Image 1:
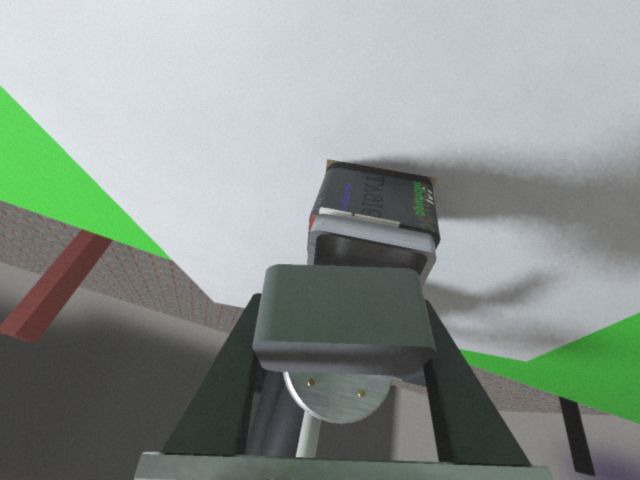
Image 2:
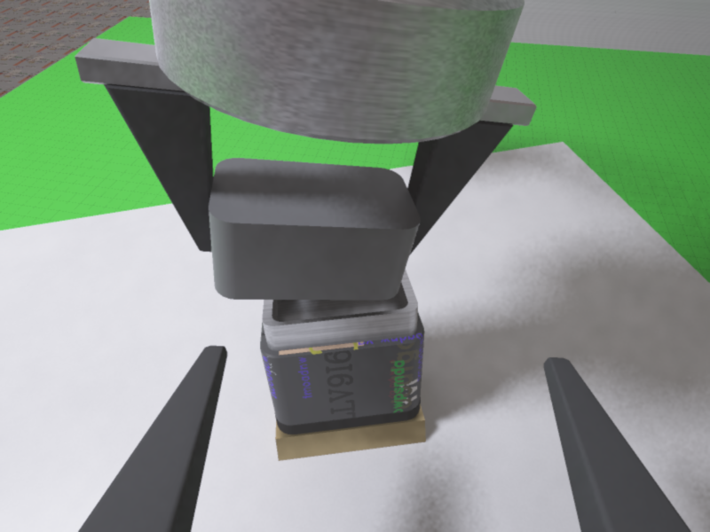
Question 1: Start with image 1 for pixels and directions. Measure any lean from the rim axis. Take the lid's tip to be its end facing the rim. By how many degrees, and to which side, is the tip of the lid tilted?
10° to the left
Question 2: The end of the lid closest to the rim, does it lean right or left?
It leans left.
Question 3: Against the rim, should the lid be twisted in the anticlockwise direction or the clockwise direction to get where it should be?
clockwise
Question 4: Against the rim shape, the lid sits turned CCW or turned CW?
CCW
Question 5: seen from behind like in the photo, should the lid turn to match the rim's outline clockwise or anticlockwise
clockwise
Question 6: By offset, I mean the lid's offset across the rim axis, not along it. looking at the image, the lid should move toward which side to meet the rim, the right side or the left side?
the right side
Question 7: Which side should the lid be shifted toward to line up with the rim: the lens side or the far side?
the lens side
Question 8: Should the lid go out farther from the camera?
No
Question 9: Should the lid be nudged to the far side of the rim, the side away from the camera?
No
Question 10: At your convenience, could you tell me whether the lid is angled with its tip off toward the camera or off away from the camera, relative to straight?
Toward
